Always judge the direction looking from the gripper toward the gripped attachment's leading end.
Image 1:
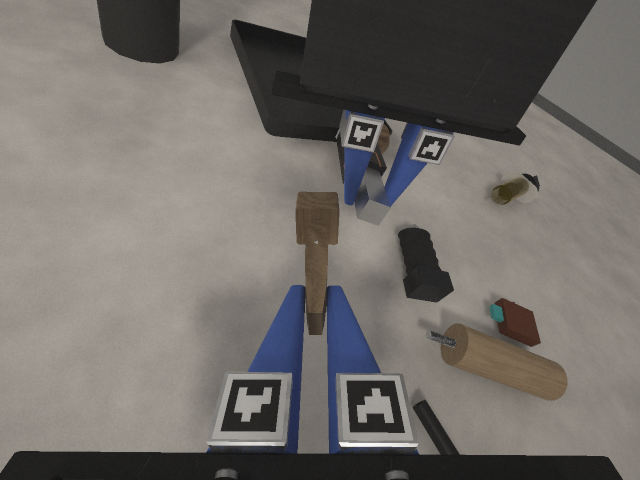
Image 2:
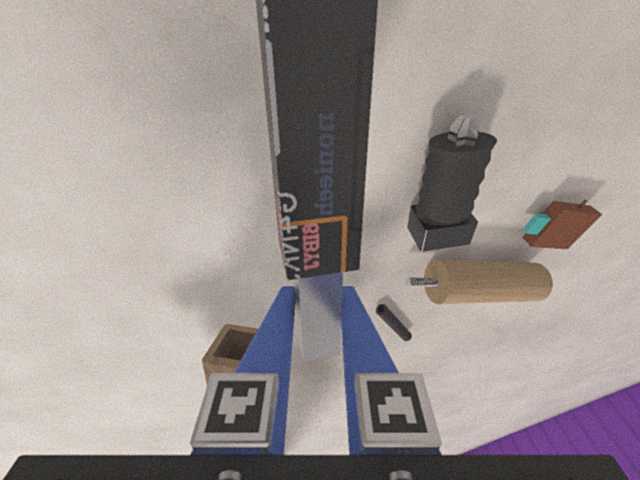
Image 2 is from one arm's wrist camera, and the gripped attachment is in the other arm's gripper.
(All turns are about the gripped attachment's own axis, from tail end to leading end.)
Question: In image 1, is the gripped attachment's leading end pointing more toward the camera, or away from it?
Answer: Away
